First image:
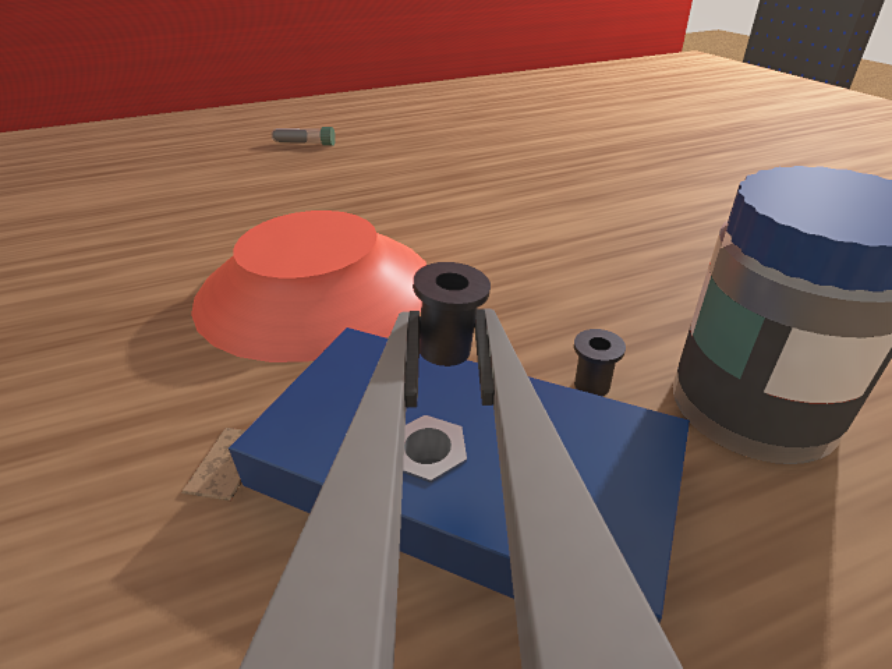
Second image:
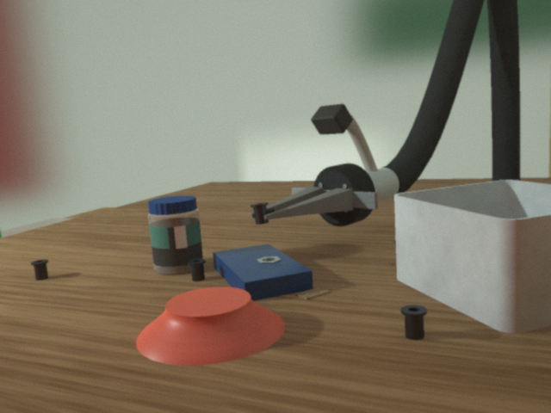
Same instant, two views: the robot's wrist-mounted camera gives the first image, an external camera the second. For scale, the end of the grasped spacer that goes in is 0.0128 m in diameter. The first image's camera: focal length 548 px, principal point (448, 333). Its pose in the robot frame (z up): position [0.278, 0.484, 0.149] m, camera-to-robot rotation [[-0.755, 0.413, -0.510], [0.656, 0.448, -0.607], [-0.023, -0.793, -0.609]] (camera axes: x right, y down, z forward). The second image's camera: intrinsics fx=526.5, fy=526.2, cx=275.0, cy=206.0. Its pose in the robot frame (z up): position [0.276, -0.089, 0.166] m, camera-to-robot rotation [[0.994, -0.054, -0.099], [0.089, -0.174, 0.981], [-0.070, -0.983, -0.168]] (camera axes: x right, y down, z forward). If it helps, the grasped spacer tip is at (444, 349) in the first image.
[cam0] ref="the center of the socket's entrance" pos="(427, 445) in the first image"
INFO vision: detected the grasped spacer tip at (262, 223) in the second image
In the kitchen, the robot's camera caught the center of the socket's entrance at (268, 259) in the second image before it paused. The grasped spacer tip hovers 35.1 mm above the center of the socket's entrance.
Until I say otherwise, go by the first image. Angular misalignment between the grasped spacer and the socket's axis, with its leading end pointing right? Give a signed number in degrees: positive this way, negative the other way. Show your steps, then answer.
Leading end at (444, 349)
10 mm back along its center line: (448, 315)
If it were straight, that would be at (443, 315)
The difference has a component of 5.0 px right
At about 4.31 px/mm, that's 5.0 / 4.31 = 1.2 mm
Its tail end leans asin(1.2 / 10) = 7° that way, so its leading end points left
Answer: -7
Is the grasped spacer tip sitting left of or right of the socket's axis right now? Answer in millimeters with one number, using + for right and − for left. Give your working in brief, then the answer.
Leading end at (444, 349), socket at (427, 445)
Gap along the axis ≈ 35.1 mm
Pushed straight in, it lands at (447, 445)
Its miss has a component of 20.0 px right
Scale that way ≈ 3.55 px/mm
Offset = 20.0 / 3.55 = 5.6 mm
Answer: 5.6
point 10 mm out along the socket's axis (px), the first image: (426, 420)
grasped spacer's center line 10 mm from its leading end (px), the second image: (260, 213)
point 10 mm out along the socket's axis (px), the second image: (268, 249)
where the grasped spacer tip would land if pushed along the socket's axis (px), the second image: (265, 258)
